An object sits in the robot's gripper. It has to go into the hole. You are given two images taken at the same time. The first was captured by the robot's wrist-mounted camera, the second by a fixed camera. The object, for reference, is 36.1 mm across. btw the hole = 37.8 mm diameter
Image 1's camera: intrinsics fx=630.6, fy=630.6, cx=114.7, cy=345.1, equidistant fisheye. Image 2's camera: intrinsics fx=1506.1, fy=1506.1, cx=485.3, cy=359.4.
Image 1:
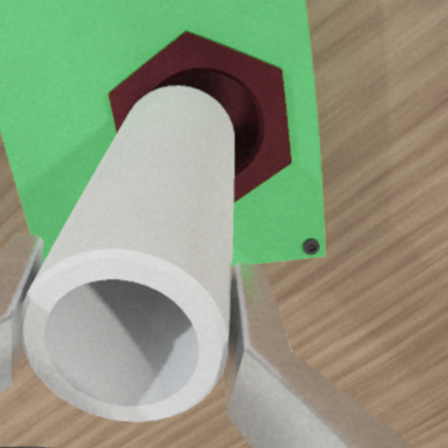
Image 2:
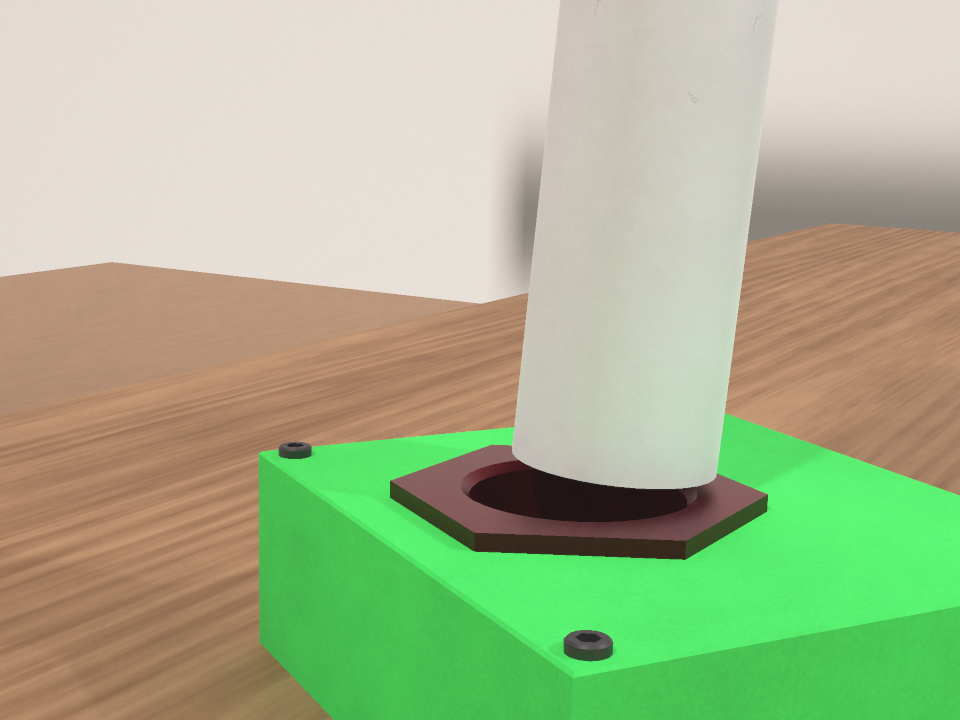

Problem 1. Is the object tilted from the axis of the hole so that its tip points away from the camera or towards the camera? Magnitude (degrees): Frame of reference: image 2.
1° towards
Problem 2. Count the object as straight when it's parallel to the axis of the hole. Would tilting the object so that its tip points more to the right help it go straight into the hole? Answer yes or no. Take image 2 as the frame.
yes
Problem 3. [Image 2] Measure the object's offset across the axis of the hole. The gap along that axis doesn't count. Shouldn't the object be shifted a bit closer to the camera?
Yes
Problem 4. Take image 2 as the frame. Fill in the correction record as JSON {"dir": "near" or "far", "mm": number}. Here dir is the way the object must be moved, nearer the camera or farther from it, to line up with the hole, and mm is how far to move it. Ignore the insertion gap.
{"dir": "near", "mm": 5.9}
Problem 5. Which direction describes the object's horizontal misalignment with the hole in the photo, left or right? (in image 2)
Right
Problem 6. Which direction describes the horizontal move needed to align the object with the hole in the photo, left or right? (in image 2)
Left
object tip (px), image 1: (178, 139)
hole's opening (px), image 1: (202, 127)
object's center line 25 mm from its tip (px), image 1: (171, 165)
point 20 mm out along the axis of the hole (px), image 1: (204, 147)
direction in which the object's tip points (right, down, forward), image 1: [0.17, -0.59, 0.79]
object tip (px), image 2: (613, 461)
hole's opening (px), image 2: (578, 487)
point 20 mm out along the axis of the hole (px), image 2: (582, 374)
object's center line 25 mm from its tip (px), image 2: (630, 321)
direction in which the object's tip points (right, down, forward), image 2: [-0.10, 0.98, 0.17]
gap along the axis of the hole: 3.4 mm
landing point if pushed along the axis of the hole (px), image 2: (612, 480)
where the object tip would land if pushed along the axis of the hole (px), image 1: (178, 136)
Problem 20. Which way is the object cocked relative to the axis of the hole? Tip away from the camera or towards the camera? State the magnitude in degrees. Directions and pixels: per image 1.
1° away
